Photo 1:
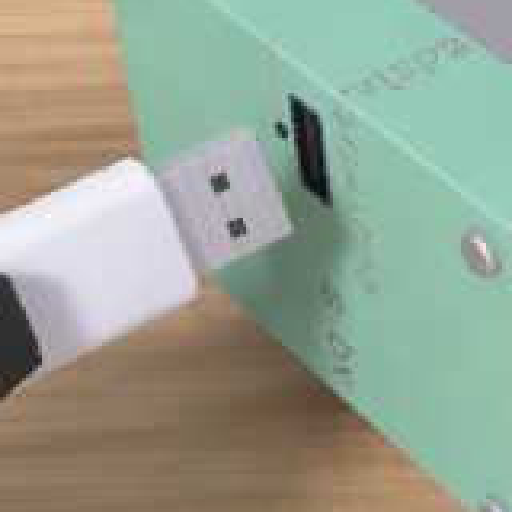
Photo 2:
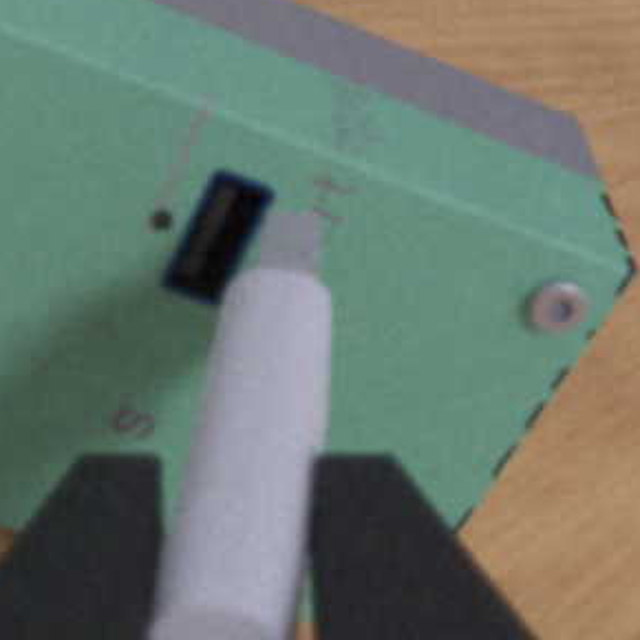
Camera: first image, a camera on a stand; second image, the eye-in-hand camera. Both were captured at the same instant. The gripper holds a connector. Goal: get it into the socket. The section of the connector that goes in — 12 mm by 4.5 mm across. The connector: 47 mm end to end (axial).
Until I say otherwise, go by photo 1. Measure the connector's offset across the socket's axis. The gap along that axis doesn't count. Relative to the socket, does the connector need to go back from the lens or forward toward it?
Back from the lens, 7 mm.

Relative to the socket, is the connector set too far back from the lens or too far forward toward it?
Too far forward toward the lens, 7 mm.

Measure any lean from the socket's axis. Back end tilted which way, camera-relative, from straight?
Away from the camera.

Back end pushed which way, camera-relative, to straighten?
Toward the camera.

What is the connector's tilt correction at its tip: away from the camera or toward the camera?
The tip needs 7° away from the camera.

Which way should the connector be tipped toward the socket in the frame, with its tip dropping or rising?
rising
